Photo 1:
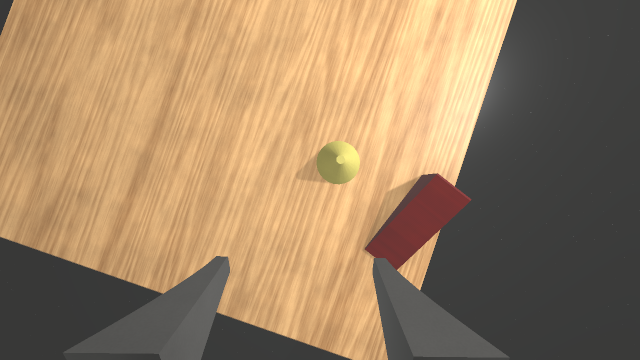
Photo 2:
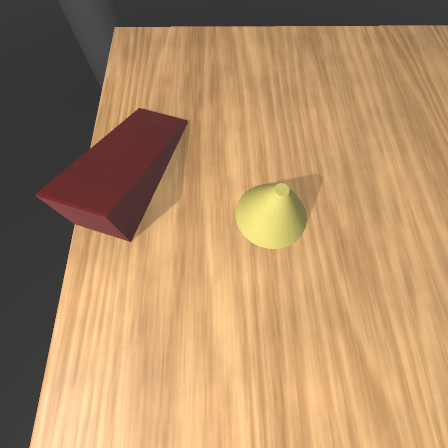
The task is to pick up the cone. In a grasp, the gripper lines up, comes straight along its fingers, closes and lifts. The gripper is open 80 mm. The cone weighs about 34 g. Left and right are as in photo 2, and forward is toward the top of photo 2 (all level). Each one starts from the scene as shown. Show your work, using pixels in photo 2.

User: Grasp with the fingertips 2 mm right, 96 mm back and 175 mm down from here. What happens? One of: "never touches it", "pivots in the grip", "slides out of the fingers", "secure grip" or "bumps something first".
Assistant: Open fingertips: (235, 245) and (337, 209)
Their height above the table: 14 mm
Way in: clear.
The fingers overlap it by 30 mm from their tips.
They meet a corner or a slope.
That's too steep for friction to hold.
Answer: slides out of the fingers

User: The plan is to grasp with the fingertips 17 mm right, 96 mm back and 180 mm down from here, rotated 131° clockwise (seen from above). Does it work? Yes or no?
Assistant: Open fingertips: (291, 281) and (319, 185)
Their height above the table: 9 mm
Way in: clear.
Between the pads: nothing. They close 1 mm short of it.
Answer: No
